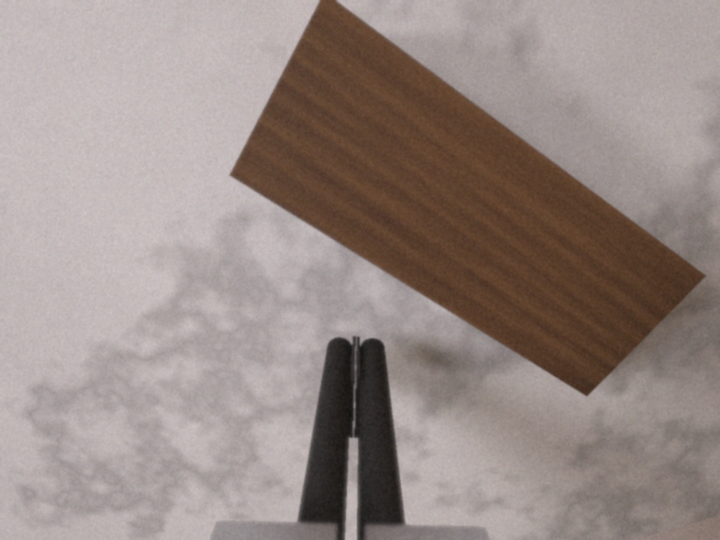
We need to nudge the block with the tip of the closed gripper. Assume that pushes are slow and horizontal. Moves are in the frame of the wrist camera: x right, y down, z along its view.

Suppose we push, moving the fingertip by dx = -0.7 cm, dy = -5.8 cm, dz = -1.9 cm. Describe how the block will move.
It slides, and turns clockwise by about 20° (seen from above).
